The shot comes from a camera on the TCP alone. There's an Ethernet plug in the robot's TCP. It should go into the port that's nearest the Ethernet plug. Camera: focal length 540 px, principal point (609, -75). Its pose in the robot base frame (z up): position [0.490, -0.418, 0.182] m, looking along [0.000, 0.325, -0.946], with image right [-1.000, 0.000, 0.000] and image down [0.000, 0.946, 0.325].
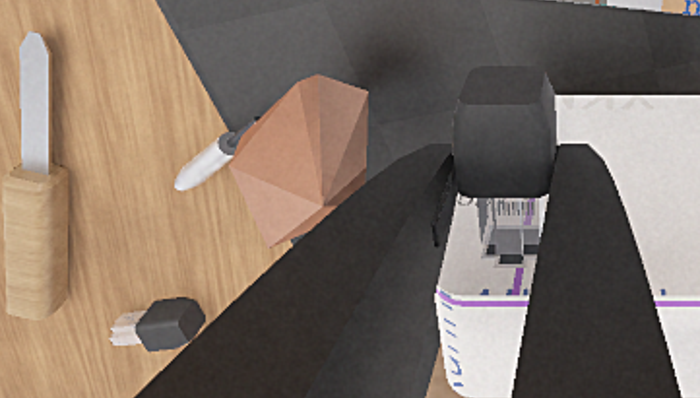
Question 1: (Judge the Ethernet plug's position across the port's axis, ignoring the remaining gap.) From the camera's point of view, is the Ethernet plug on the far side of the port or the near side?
The near side

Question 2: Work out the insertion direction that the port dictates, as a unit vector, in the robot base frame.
[0.00, 1.00, 0.00]

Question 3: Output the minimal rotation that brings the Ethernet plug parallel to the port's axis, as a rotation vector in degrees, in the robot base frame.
[0, 0, 0]

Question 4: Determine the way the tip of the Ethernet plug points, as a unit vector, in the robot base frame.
[0.00, 1.00, 0.00]

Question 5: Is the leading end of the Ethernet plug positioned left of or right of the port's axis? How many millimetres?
0.0 mm

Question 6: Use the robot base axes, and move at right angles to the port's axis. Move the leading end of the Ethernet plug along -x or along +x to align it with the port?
+x

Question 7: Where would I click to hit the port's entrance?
(514, 241)

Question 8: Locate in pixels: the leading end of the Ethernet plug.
(513, 230)

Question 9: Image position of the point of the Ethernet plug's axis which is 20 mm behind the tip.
(508, 149)

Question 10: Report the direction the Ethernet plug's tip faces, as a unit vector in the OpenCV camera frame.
[0.00, 0.95, 0.33]

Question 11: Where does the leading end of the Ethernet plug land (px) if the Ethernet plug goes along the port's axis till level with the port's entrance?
(518, 290)
